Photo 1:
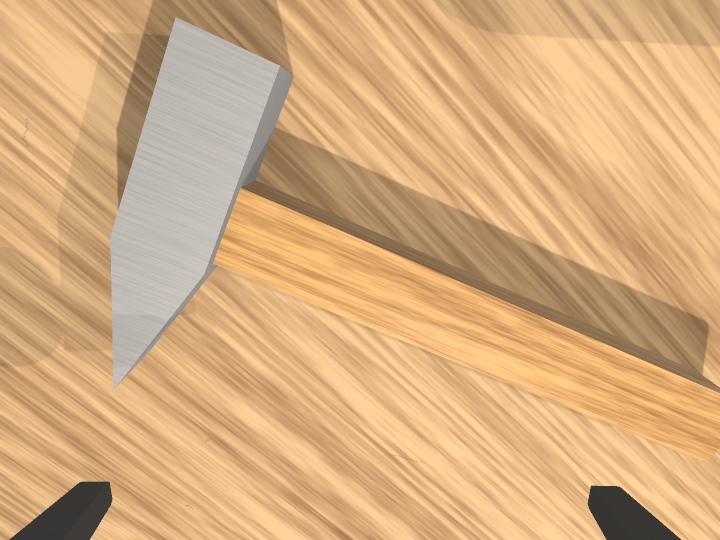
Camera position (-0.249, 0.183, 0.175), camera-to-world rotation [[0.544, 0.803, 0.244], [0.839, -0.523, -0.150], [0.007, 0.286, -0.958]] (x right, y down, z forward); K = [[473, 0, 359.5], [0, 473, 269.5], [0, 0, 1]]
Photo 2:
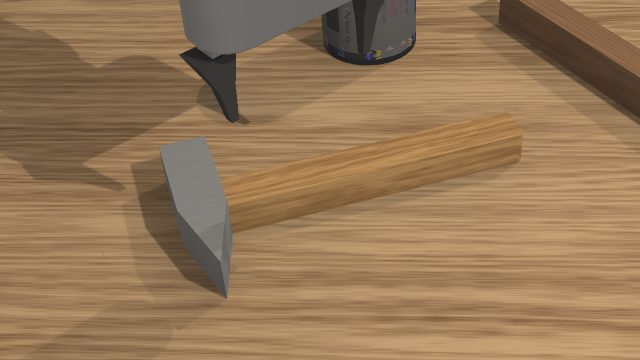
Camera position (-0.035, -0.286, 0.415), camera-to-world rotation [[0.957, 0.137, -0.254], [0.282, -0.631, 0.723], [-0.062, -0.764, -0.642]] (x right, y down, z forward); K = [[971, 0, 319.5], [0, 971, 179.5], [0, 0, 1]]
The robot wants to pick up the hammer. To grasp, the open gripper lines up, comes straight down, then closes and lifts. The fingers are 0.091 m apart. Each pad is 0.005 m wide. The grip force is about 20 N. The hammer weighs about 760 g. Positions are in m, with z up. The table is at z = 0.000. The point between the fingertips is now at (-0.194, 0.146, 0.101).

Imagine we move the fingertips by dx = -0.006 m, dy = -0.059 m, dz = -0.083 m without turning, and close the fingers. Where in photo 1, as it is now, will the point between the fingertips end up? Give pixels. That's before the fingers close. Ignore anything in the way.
(212, 390)

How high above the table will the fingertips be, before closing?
0.018 m

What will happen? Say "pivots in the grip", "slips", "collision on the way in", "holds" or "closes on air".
closes on air

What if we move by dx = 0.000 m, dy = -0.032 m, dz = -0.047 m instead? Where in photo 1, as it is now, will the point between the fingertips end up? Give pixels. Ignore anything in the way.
(261, 424)

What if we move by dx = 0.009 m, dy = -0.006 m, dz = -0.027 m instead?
(351, 451)

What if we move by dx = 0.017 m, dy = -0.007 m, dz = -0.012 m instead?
(366, 517)

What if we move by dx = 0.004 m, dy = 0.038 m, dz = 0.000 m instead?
(538, 411)
